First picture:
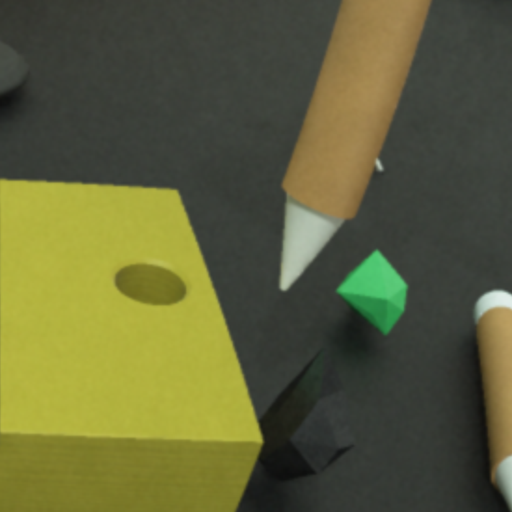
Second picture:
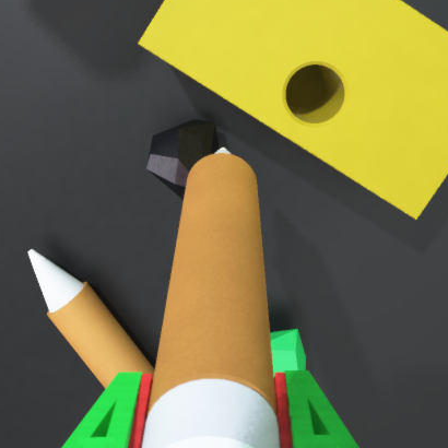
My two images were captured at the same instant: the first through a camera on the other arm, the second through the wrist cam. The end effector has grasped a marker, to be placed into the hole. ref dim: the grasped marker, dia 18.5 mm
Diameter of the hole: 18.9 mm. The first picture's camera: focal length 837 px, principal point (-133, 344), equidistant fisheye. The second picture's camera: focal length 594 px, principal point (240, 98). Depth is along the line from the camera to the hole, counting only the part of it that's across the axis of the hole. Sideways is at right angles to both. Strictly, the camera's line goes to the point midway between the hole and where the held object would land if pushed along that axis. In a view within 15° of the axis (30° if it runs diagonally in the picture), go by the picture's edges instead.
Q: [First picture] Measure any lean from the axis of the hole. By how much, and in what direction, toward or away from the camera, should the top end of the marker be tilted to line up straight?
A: 9° toward the camera

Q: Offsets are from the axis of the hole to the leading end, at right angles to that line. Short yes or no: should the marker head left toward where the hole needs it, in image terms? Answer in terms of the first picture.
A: Yes

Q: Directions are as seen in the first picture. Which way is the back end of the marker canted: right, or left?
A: It's canted right.

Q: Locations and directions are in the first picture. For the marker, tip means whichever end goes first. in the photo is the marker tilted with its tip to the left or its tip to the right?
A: left

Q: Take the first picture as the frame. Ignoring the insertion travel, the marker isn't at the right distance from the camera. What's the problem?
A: It's too close to the camera.

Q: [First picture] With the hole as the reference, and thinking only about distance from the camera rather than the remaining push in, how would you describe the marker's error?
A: Closer to the camera than the target

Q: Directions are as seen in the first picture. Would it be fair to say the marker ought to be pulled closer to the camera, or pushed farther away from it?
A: pushed
